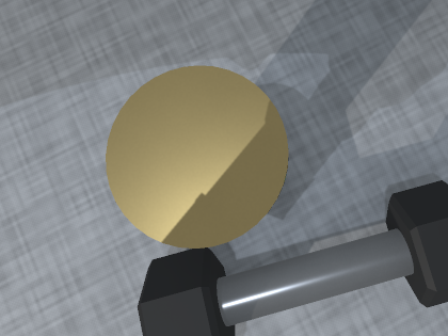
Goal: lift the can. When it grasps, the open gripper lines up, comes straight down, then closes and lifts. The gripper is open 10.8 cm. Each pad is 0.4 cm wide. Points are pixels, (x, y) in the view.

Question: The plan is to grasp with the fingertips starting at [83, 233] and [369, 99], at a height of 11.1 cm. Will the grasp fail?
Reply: No.
